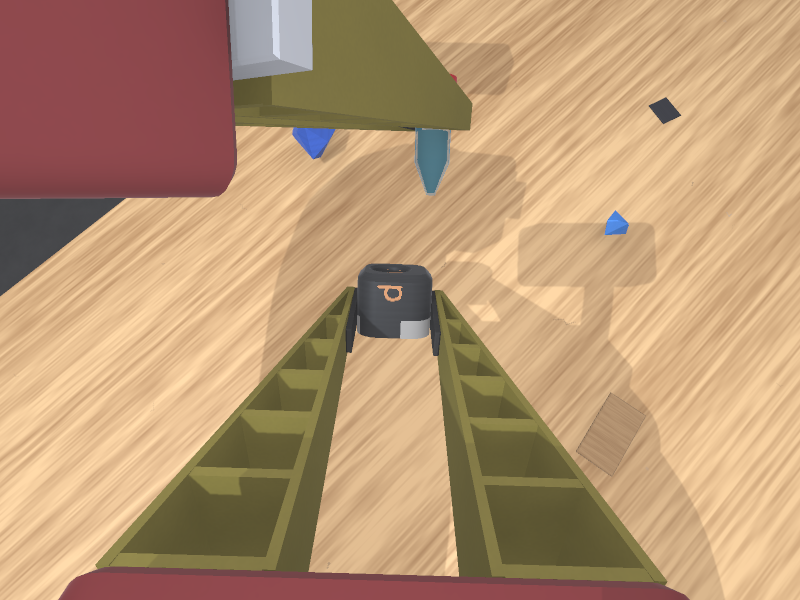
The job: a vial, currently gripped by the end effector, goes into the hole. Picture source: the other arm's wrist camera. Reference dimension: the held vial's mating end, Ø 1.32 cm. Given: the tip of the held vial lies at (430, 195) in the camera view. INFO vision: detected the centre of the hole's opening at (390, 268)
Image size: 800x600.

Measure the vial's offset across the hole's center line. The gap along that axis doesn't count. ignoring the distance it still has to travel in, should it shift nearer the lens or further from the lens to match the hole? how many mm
nearer the lens, 14.1 mm

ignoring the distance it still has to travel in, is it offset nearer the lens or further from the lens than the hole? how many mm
further from the lens, 14.1 mm

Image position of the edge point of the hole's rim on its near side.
(389, 271)

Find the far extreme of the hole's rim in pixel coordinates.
(391, 264)

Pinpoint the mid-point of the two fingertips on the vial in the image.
(440, 118)

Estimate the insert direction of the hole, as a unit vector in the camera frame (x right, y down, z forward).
[-0.04, 0.96, 0.26]

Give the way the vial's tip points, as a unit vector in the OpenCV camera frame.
[-0.02, 0.97, 0.23]

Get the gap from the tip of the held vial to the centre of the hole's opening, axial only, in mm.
26.8 mm

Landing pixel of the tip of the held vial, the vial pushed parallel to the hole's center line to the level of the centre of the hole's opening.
(426, 263)

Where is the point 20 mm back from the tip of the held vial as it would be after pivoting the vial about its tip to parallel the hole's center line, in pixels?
(433, 140)
